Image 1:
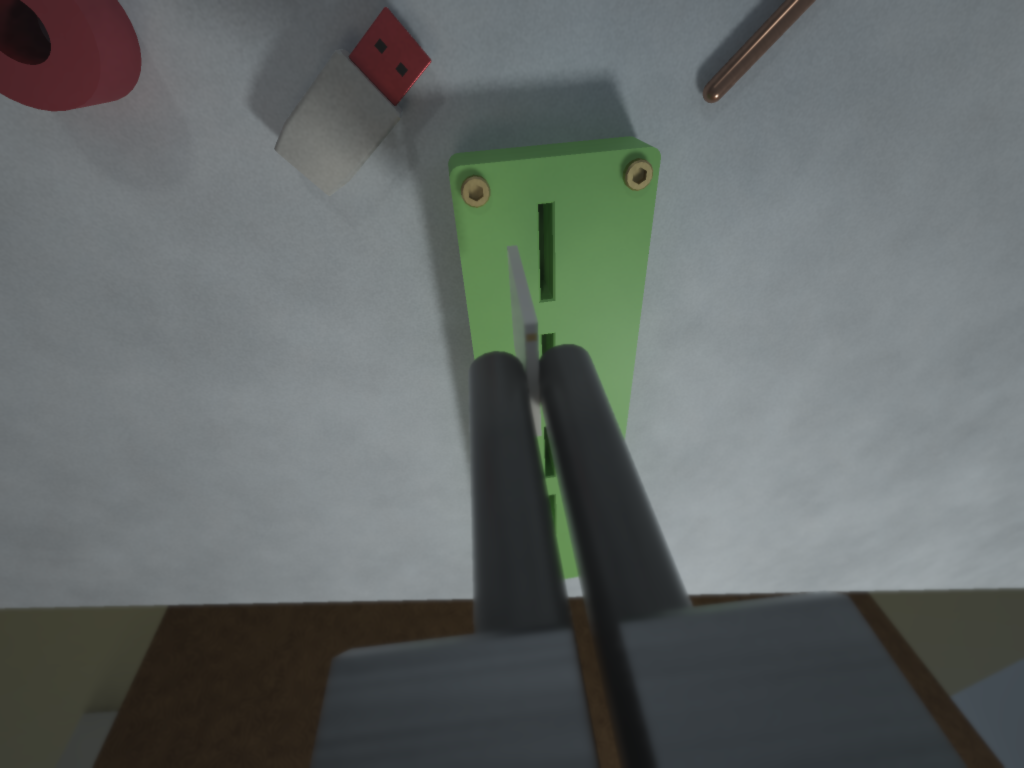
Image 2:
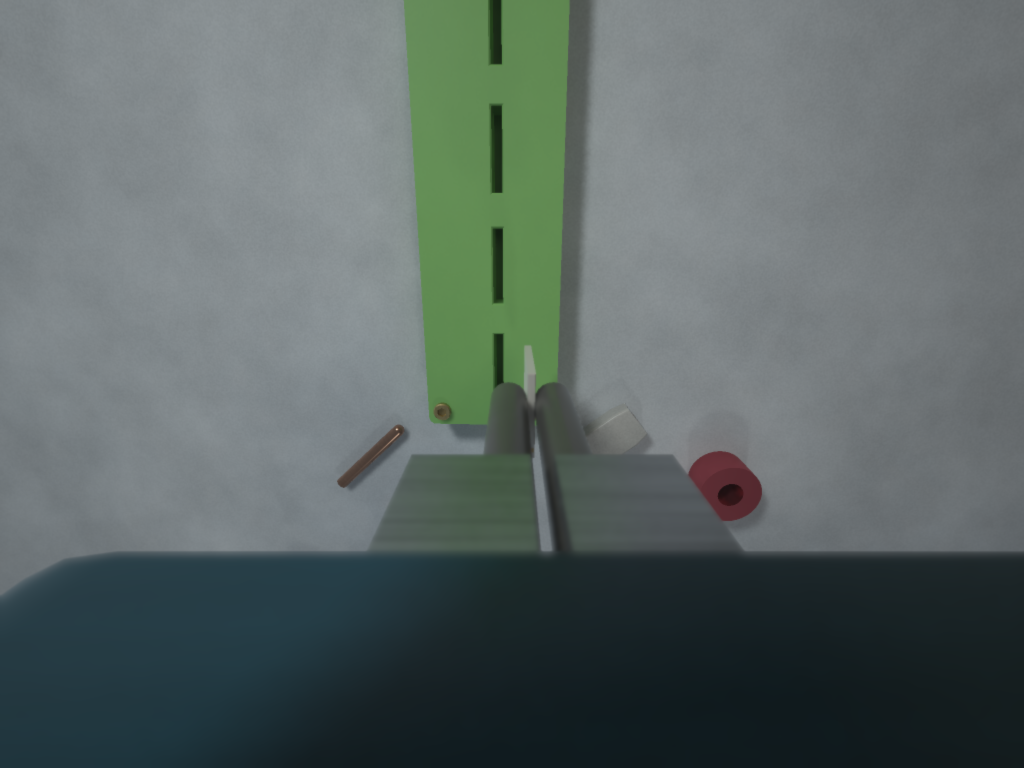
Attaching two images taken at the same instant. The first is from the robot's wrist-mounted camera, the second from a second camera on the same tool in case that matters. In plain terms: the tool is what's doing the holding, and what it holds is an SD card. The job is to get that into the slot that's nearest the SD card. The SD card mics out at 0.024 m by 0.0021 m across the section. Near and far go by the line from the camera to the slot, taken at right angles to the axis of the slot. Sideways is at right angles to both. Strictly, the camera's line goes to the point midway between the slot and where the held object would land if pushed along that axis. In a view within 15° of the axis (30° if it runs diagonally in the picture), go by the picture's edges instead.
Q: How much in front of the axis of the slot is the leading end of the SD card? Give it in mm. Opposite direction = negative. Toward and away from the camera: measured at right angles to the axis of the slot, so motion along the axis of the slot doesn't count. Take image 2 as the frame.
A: 2.7

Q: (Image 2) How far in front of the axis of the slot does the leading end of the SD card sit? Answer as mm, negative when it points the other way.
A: 2.7

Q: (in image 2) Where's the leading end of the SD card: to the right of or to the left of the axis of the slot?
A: Right

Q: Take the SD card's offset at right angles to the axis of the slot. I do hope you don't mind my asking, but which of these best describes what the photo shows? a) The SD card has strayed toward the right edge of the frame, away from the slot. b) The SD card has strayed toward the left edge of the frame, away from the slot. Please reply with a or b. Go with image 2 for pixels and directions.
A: a

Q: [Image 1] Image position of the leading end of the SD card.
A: (515, 297)

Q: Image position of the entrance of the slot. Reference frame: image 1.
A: (546, 255)

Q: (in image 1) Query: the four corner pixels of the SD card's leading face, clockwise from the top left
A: (506, 245), (516, 244), (522, 342), (513, 343)

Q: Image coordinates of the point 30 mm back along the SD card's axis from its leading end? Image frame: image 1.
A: (532, 378)

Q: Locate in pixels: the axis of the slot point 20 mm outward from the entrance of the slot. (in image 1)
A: (564, 289)

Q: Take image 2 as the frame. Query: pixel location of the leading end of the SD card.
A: (527, 380)

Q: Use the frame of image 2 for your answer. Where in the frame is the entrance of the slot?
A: (498, 368)

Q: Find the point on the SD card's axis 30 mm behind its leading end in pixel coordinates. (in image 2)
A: (530, 414)

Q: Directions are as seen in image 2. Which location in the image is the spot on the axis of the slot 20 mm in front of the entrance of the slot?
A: (494, 384)

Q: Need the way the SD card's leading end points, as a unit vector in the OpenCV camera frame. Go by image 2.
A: [0.00, -0.31, 0.95]

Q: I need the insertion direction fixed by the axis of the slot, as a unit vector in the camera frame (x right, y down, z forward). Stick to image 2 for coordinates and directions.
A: [0.04, -0.31, 0.95]

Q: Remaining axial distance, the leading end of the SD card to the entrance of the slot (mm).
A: 18.8 mm

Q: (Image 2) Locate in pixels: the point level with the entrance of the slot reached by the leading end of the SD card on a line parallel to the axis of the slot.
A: (527, 365)

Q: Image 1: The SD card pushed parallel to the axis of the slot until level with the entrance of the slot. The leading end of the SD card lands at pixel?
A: (505, 264)

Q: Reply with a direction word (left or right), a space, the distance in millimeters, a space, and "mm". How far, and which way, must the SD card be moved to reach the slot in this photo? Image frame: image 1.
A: right 10.6 mm
